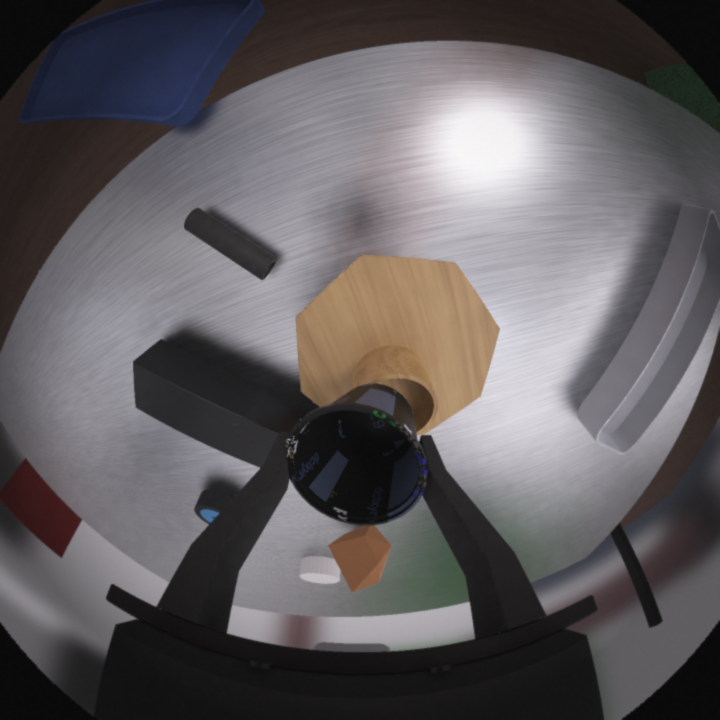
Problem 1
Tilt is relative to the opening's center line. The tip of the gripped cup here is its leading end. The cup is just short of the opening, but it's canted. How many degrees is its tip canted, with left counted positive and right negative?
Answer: -10°
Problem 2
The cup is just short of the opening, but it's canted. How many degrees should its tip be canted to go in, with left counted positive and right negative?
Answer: +10°
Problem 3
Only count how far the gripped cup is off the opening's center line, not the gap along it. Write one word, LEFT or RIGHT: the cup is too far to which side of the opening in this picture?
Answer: LEFT
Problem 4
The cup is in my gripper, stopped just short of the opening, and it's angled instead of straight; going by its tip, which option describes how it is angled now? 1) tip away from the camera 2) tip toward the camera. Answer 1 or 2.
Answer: 1
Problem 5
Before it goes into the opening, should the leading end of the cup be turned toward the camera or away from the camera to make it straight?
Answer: toward
